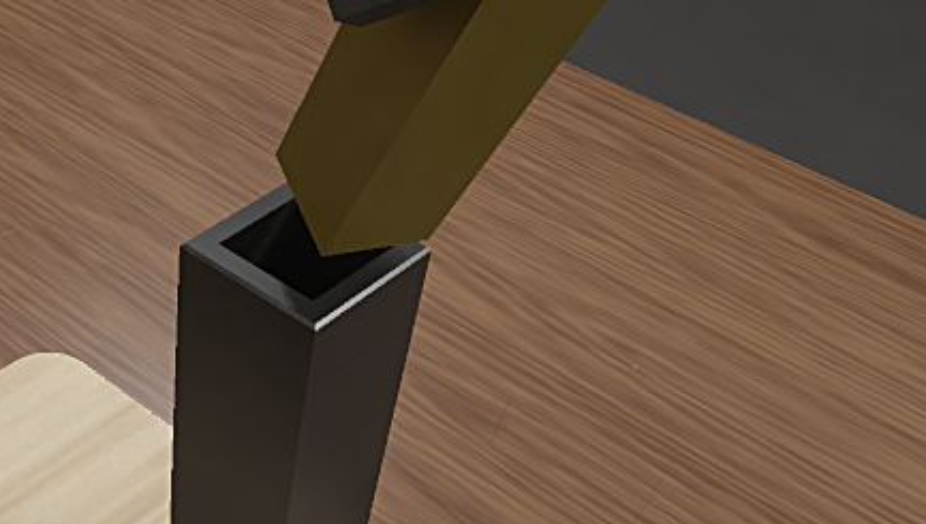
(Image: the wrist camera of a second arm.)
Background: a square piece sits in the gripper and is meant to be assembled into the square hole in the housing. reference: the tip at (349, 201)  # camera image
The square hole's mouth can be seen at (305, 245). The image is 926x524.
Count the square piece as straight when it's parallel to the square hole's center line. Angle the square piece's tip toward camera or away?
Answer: toward

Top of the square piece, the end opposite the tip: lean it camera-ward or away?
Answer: Away

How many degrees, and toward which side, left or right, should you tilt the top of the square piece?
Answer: 16 degrees, left

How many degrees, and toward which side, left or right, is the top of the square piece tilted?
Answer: 16 degrees, right

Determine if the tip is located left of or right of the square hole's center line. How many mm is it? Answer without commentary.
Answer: 3.9 mm right

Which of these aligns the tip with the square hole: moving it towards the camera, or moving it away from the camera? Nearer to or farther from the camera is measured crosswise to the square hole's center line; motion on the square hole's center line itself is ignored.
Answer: towards

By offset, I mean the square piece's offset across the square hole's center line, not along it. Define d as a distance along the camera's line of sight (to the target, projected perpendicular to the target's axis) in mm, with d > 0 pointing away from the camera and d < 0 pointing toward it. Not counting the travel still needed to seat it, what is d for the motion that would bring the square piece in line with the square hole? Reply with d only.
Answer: -1.7

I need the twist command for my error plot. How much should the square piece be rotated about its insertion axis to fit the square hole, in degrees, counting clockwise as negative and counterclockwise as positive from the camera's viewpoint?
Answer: 22°

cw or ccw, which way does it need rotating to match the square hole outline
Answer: ccw
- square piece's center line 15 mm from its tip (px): (412, 98)
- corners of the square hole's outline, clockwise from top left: (218, 243), (299, 193), (393, 246), (312, 301)
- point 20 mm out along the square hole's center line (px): (329, 70)
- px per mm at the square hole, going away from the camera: 5.7
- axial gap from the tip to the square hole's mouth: 4.9 mm
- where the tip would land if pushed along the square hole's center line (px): (343, 240)
